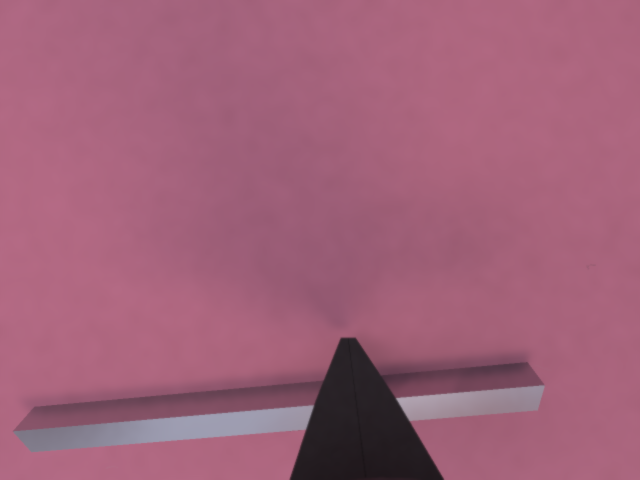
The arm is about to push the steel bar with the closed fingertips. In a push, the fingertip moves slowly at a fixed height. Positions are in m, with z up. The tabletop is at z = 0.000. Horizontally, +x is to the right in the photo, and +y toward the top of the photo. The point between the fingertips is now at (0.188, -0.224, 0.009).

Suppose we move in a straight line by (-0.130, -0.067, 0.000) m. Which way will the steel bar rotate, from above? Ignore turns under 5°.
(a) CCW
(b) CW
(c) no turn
a
